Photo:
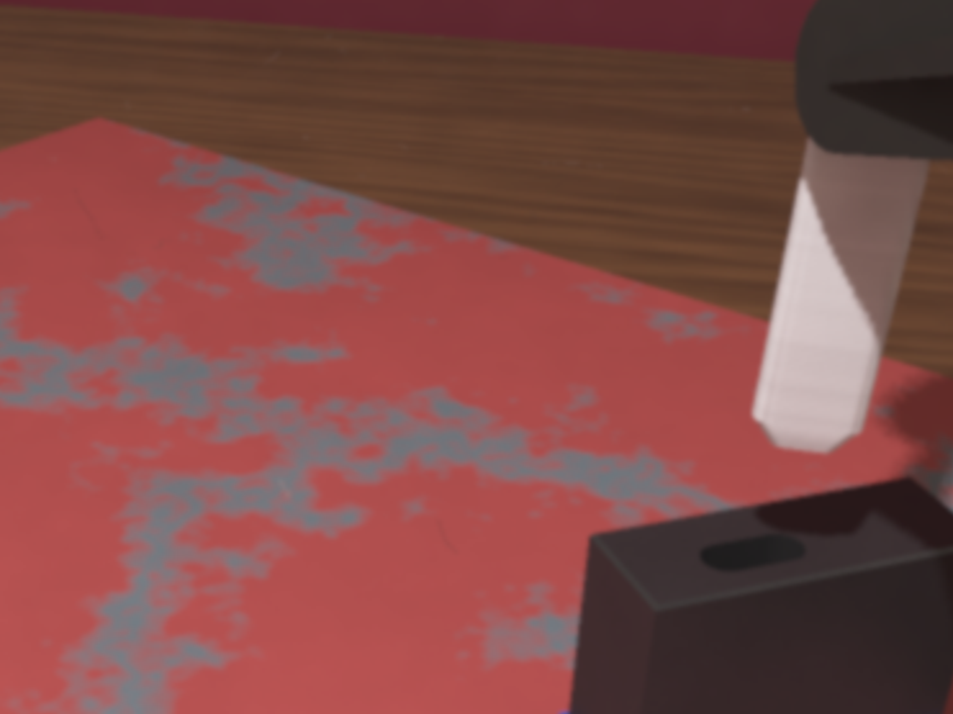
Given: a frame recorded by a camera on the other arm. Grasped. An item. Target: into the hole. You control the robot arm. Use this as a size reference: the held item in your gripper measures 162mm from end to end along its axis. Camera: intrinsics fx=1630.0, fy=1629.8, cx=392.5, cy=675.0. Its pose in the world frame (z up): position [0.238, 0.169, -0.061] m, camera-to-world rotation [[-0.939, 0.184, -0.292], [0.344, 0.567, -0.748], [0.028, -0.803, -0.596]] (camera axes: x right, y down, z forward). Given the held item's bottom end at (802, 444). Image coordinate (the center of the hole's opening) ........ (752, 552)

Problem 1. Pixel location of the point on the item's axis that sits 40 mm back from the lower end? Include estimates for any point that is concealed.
(862, 177)
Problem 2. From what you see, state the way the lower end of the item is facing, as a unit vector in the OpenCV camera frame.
[-0.06, 0.81, 0.59]
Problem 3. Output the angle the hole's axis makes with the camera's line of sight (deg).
59°
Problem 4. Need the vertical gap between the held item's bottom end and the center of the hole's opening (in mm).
21 mm
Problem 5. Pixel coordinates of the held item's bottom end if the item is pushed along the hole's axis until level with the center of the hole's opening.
(777, 565)
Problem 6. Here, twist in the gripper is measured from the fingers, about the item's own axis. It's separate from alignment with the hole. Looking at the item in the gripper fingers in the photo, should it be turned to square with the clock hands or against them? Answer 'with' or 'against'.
against
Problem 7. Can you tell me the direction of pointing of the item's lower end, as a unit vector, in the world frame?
[0.03, 0.00, -1.00]
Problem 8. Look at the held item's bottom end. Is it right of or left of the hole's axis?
Right
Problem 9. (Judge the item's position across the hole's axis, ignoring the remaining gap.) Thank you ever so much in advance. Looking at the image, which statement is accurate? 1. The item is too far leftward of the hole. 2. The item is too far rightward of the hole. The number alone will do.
2
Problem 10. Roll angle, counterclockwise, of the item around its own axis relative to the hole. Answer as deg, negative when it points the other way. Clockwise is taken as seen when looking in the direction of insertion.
-31
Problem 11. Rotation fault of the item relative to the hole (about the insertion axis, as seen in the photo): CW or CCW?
CW
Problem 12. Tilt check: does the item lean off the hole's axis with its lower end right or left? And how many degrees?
Left, 1°
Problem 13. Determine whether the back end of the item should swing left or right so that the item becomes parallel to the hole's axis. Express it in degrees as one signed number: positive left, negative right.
1
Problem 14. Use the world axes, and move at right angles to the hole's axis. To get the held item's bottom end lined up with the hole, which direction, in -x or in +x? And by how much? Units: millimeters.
+x, 2 mm
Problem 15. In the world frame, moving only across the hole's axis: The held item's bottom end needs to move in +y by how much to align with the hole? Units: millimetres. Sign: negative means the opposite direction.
-5
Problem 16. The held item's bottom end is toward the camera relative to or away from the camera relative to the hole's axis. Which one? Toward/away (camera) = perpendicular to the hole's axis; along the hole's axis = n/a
Toward
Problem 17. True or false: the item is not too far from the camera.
True
